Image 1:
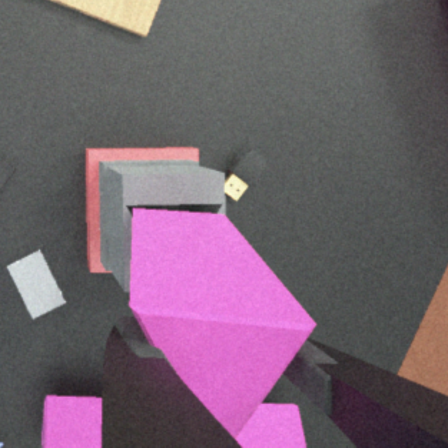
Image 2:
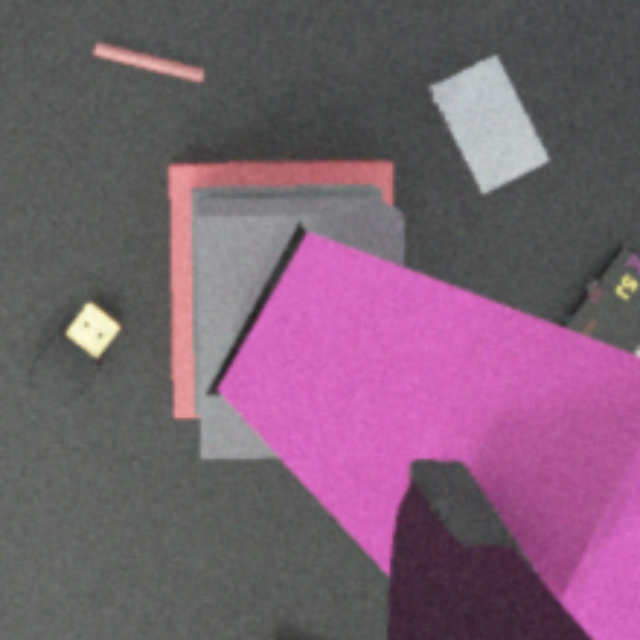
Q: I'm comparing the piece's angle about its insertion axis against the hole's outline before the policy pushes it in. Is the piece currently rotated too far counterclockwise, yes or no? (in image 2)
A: No.
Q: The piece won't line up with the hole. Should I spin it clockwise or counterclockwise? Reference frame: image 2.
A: Spin it 3° counterclockwise.
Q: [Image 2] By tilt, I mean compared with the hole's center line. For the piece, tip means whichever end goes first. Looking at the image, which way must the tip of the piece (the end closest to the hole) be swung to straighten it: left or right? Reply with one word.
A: right
